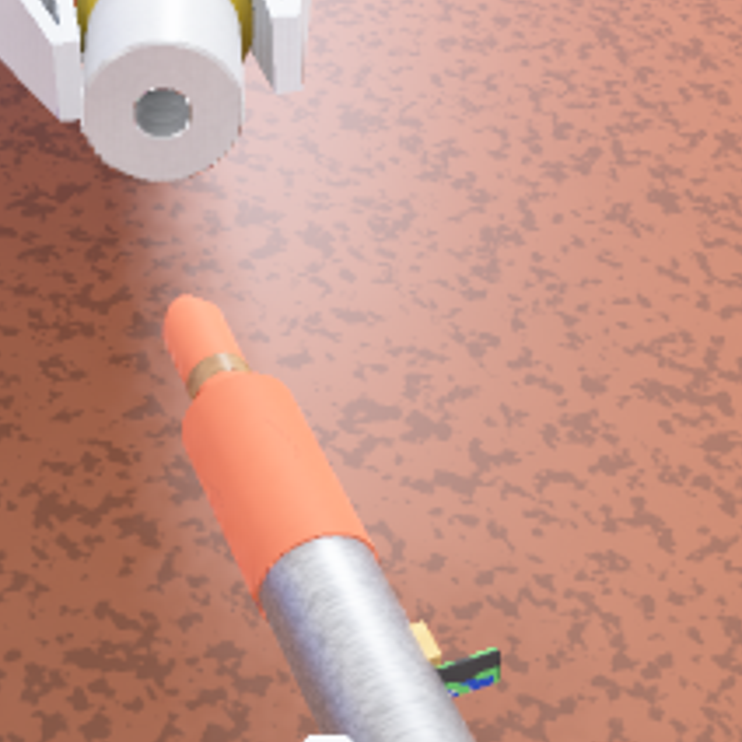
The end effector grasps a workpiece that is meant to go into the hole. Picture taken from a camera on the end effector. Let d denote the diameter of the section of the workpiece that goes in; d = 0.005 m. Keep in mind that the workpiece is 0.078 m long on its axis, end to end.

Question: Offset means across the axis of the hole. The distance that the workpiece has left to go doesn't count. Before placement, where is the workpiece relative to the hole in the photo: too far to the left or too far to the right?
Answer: It's too far to the right.
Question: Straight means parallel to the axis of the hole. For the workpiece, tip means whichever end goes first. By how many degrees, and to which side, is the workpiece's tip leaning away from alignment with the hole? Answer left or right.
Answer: 15 degrees, left
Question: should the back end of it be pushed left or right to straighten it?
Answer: left
